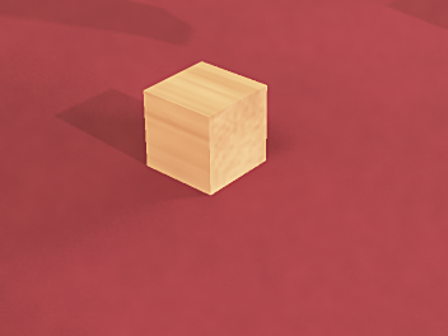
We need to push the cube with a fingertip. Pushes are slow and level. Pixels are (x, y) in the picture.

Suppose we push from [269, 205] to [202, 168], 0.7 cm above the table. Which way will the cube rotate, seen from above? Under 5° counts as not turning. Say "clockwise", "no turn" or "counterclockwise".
clockwise
